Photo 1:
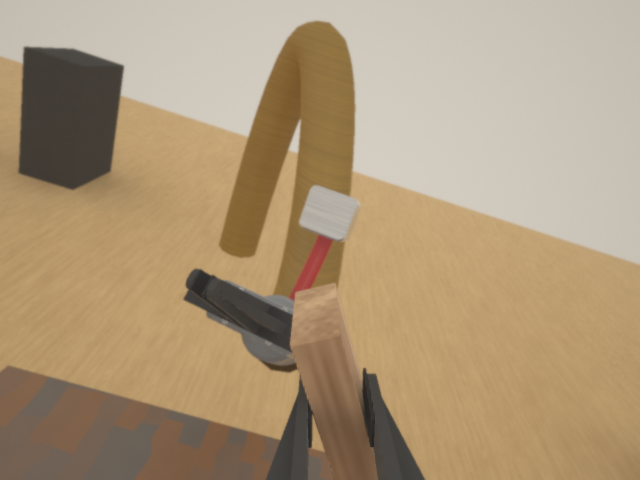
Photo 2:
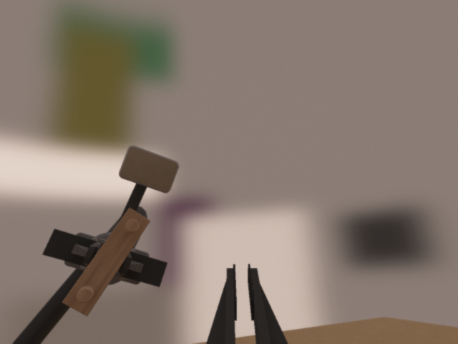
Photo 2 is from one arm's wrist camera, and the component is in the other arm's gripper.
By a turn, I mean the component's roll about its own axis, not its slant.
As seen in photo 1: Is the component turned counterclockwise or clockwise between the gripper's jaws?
Counterclockwise

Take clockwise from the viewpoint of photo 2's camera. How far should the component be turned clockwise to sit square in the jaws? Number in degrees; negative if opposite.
-14

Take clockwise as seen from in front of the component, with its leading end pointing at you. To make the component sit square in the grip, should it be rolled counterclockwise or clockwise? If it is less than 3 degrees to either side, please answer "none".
Counterclockwise

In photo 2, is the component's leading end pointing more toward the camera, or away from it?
Toward
